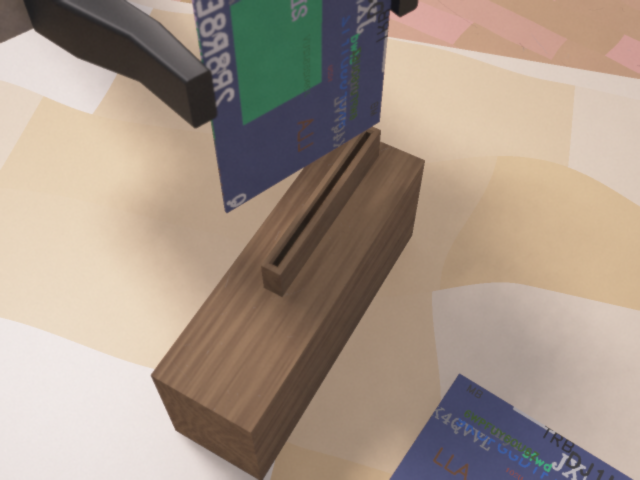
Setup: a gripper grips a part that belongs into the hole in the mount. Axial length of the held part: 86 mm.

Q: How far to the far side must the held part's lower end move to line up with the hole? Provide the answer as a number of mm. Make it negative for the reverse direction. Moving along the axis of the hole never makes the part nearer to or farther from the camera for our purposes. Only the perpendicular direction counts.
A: -2.2
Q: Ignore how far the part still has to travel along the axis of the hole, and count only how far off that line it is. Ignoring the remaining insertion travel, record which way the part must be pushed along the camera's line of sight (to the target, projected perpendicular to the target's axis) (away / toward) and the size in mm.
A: Toward, 2.2 mm
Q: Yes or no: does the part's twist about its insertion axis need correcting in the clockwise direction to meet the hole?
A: No
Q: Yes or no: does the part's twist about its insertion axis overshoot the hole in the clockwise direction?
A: Yes
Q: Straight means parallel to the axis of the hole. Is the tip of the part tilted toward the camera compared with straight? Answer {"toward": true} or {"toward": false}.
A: {"toward": true}
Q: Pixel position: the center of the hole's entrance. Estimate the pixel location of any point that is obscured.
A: [324, 193]
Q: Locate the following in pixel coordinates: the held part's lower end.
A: [305, 165]
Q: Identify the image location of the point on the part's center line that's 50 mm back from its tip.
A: [303, 20]
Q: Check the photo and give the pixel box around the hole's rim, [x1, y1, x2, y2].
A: [272, 131, 370, 264]
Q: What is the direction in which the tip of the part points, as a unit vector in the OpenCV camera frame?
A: [0.01, 0.58, 0.82]
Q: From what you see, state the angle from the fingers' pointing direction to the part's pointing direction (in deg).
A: 90°
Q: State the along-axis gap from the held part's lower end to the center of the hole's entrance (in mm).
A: 10.4 mm
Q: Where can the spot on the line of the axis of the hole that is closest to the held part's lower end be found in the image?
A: [324, 171]
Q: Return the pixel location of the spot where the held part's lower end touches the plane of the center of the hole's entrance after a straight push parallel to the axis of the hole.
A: [306, 188]
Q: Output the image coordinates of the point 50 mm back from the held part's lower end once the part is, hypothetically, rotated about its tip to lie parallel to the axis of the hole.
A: [301, 25]
